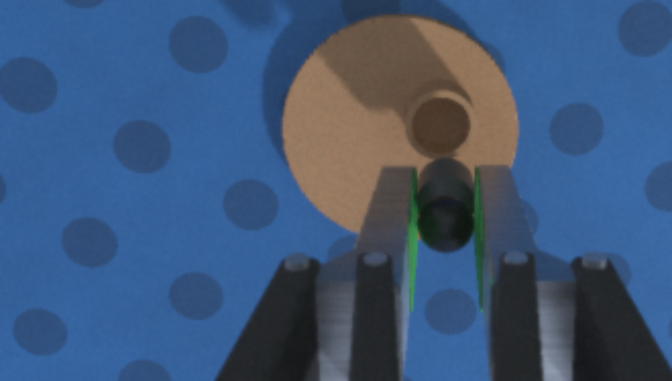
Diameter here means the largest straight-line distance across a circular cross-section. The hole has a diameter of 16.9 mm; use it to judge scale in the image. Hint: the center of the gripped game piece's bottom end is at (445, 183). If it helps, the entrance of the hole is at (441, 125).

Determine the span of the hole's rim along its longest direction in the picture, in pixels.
59 px
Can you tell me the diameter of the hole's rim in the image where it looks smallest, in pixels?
56 px
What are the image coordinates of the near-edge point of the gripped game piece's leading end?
(443, 158)
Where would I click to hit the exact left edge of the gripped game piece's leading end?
(419, 186)
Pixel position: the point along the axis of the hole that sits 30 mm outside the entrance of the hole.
(444, 160)
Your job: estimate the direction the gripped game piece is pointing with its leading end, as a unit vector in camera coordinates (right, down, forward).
[-0.01, -0.27, 0.96]
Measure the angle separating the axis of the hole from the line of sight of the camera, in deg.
17°
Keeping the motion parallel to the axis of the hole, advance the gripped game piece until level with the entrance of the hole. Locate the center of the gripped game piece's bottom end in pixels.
(445, 179)
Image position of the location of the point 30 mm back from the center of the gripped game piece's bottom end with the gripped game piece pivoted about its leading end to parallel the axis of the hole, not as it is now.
(450, 227)
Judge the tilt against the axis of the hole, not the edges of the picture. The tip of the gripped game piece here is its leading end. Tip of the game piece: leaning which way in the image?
Right
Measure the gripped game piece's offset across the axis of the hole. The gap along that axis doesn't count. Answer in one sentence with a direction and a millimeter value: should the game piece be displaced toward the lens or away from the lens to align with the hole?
It should be displaced 17 mm toward the lens.
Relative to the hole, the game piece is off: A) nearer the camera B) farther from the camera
B
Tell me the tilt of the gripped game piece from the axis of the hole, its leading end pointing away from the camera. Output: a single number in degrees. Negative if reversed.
0
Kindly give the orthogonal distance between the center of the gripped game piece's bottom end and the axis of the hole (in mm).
17 mm
